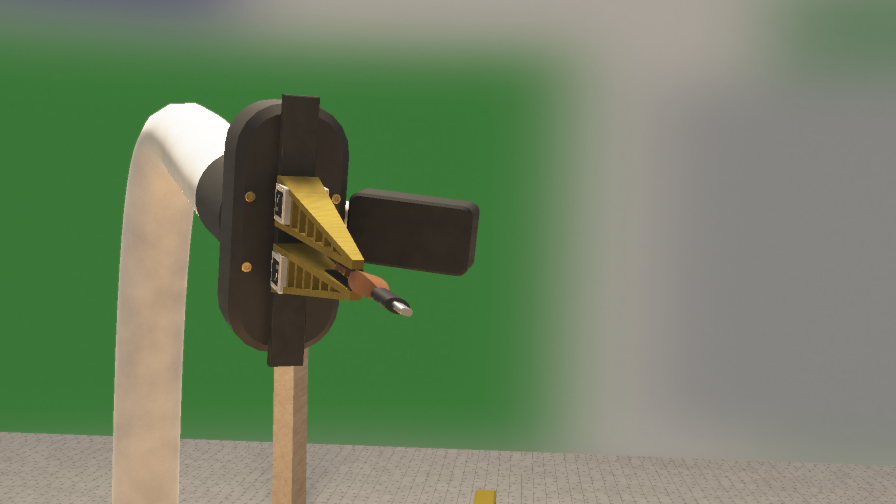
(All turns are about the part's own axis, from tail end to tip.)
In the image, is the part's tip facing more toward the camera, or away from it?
toward
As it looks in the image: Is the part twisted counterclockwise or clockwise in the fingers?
clockwise
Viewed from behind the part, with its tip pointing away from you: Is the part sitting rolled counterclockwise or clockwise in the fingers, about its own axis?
counterclockwise
